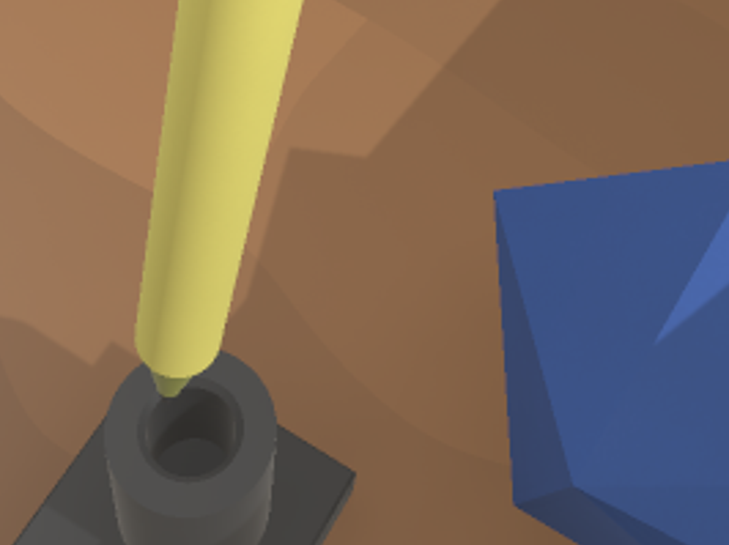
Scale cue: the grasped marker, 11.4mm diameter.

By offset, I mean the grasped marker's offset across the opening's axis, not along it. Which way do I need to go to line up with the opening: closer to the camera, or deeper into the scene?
Closer to the camera.
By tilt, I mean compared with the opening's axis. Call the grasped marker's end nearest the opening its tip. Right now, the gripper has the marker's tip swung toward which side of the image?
Left
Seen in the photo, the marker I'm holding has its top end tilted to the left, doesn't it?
No
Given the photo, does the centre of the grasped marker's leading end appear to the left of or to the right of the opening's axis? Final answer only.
Left
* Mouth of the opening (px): (190, 428)
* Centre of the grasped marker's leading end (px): (166, 400)
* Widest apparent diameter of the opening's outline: 92 px
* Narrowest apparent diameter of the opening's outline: 88 px
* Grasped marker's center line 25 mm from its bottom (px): (180, 323)
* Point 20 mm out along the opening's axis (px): (188, 376)
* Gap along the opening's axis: 9.7 mm
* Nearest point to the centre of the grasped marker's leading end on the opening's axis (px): (189, 404)
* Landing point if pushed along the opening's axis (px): (168, 425)
